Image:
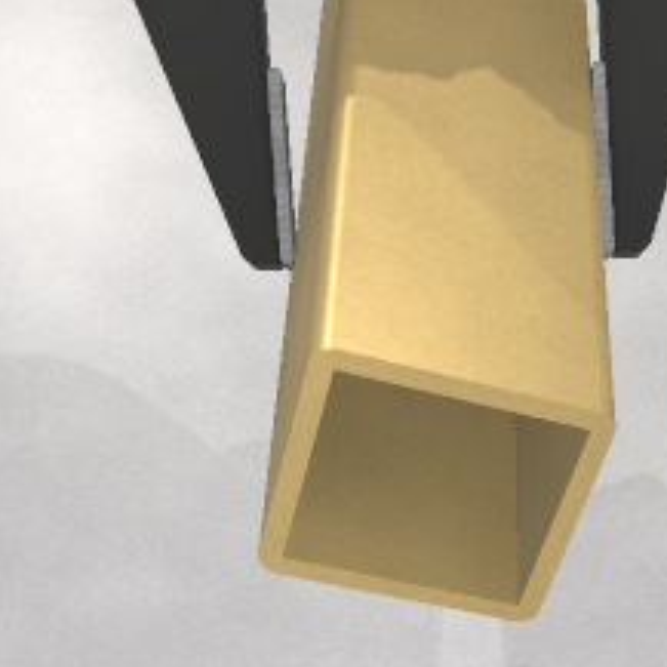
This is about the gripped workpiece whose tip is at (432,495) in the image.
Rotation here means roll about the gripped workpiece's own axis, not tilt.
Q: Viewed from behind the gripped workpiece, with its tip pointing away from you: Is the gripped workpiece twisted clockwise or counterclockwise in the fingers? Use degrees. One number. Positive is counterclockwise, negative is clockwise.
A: 17

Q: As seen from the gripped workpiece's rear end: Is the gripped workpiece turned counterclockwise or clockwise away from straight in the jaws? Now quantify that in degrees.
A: counterclockwise, 17°

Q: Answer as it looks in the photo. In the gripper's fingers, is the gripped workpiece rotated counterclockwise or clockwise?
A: clockwise

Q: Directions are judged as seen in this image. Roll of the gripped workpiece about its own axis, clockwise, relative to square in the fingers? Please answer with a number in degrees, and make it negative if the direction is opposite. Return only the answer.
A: 17
